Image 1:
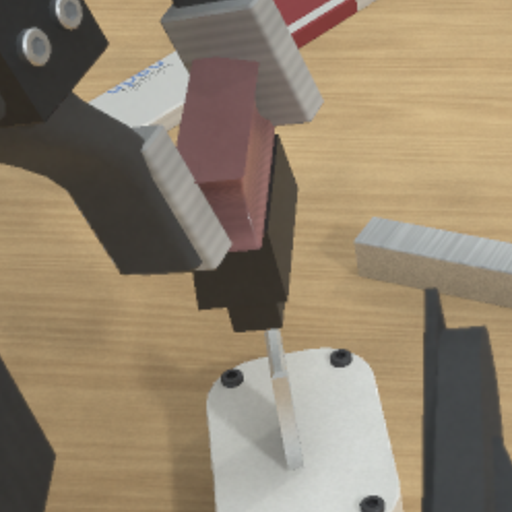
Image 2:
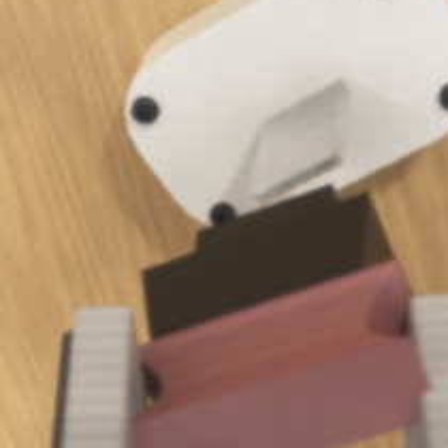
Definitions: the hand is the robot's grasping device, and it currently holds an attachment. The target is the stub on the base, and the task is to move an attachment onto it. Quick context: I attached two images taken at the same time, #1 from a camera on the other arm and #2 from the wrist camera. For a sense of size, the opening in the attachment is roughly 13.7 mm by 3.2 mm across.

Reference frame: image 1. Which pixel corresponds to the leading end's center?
(262, 293)
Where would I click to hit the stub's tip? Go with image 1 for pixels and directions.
(274, 350)
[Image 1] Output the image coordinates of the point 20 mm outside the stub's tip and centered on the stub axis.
(257, 257)
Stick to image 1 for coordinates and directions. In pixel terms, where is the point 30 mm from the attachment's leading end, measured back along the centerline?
(226, 153)
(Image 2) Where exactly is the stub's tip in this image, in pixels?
(295, 180)
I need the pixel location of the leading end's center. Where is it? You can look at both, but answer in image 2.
(274, 232)
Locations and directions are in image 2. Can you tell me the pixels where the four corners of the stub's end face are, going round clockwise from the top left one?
(255, 195), (331, 156), (336, 164), (261, 203)
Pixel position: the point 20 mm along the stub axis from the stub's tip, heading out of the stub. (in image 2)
(282, 262)
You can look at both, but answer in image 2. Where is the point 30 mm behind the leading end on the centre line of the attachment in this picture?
(274, 379)
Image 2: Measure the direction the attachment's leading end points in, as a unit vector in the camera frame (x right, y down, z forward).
[0.01, -0.62, 0.79]
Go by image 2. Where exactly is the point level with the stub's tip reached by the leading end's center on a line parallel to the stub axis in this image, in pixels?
(282, 189)
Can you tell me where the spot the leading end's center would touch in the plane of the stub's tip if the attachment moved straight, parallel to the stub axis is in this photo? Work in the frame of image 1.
(271, 342)
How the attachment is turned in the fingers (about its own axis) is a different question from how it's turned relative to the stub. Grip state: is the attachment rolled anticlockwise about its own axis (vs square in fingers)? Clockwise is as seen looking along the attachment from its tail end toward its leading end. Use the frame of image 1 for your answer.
Yes
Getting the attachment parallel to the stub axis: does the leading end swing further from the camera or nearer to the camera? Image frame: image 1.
Nearer
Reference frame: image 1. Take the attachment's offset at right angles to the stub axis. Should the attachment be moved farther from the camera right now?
No
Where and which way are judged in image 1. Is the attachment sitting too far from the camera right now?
Yes
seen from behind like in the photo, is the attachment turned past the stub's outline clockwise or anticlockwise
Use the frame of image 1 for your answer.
clockwise
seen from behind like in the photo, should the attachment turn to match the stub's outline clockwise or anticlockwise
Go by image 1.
anticlockwise
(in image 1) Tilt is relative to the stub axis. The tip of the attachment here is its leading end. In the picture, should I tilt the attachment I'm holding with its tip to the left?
Yes
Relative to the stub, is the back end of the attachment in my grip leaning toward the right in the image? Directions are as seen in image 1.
No
